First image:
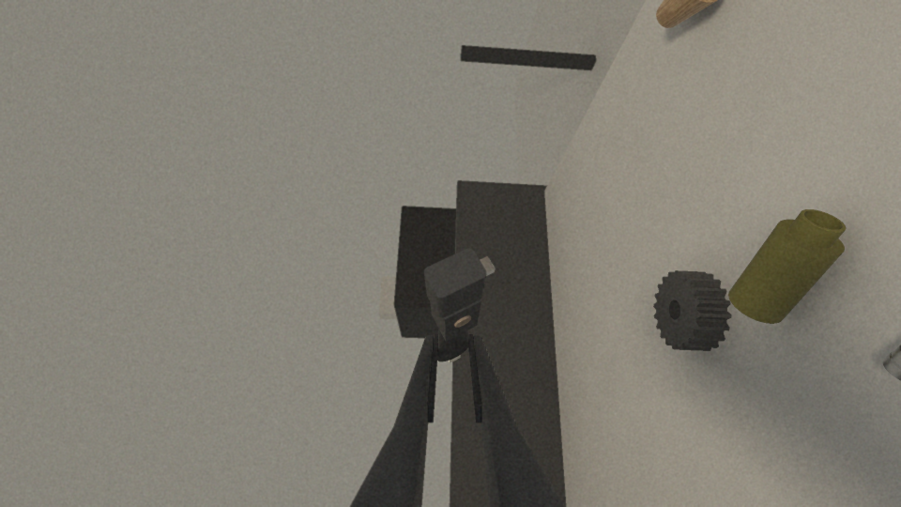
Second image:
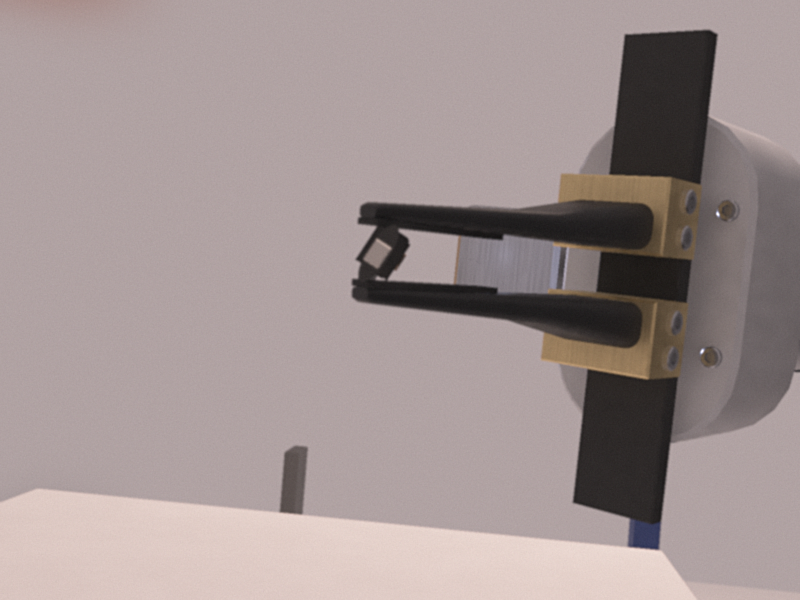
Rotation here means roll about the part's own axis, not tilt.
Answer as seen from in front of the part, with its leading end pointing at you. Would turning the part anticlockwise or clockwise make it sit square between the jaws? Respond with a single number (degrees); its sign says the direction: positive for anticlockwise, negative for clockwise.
28
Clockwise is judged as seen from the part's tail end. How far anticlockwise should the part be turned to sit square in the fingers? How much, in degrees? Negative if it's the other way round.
-28
